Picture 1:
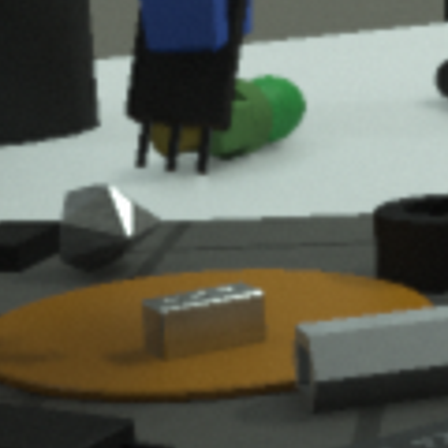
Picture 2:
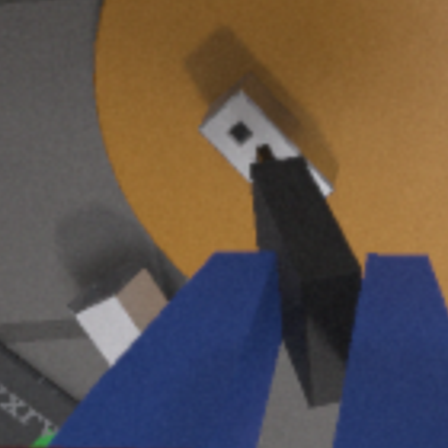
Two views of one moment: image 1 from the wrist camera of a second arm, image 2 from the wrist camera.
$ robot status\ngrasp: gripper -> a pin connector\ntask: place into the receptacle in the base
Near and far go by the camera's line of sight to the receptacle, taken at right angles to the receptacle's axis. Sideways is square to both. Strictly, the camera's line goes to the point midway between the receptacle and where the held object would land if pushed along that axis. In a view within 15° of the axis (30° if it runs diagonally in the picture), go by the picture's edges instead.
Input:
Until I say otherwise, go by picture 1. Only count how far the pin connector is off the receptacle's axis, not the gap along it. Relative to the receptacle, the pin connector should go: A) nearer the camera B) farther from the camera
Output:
A
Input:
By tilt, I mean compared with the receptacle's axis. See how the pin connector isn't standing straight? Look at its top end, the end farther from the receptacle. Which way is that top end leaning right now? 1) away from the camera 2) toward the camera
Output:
1
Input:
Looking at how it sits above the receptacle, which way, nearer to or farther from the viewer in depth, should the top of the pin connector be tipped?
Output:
Toward the viewer
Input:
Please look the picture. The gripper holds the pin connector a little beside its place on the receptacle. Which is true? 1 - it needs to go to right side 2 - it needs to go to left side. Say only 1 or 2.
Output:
1
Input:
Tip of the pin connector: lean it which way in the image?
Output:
Right
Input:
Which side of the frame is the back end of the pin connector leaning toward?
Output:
Right
